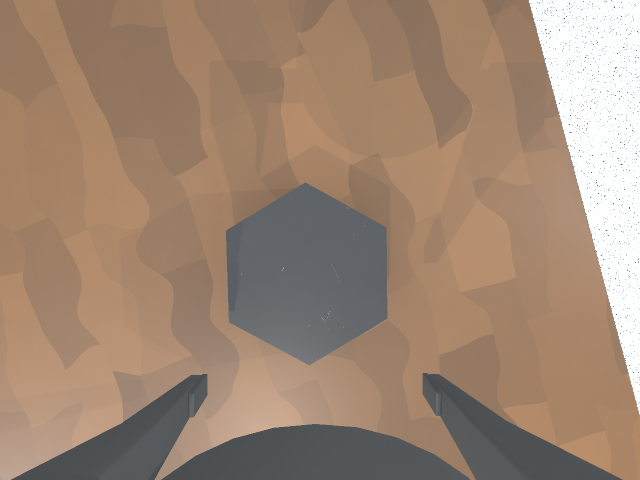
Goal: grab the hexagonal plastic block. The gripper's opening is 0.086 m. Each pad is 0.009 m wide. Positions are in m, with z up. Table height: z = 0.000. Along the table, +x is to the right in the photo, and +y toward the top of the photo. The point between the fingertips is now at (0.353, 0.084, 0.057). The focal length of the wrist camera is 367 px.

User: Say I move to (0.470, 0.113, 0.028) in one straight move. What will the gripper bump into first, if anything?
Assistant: Nothing

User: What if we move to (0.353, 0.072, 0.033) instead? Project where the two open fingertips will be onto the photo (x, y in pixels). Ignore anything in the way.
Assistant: (223, 386) and (407, 385)

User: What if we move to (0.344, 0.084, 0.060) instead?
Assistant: (181, 388) and (401, 387)

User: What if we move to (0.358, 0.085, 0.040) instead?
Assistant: (230, 364) and (422, 364)

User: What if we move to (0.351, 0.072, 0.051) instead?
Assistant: (207, 405) and (412, 404)
